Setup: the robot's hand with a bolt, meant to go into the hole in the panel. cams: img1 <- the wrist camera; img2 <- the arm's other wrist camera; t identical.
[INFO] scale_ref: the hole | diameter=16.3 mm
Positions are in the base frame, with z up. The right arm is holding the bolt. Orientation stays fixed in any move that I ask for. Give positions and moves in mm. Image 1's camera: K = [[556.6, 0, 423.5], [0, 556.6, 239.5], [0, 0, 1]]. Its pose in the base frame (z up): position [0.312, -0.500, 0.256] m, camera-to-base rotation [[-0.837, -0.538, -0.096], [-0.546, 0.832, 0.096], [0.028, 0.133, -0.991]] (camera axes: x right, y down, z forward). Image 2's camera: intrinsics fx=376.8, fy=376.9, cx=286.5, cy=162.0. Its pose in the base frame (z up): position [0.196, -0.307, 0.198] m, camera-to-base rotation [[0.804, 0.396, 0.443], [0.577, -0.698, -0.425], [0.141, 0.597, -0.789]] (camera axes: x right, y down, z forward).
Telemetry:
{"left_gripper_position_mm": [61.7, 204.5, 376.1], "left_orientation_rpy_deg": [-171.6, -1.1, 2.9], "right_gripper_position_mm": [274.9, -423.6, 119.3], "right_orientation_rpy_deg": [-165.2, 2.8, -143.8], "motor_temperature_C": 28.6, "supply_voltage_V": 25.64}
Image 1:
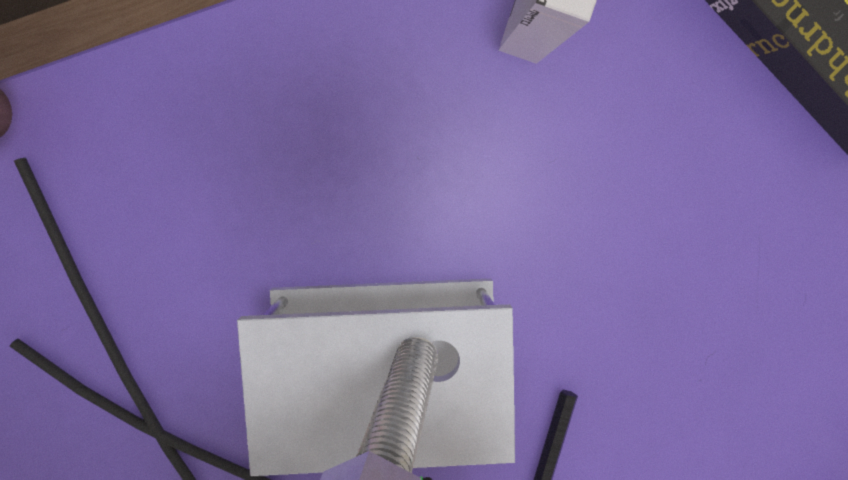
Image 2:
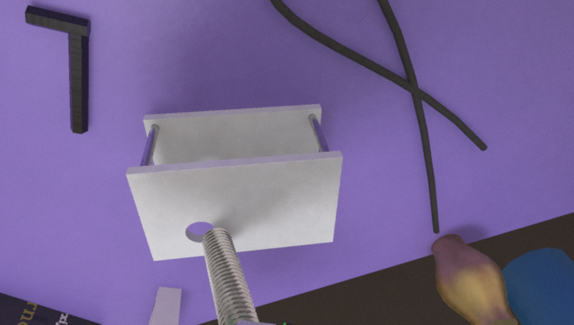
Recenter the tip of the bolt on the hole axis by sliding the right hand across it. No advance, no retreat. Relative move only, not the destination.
[-8.5, -1.2, 0.0]
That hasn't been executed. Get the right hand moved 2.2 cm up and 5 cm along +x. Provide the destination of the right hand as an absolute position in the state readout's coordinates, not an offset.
[324.9, -423.6, 141.3]
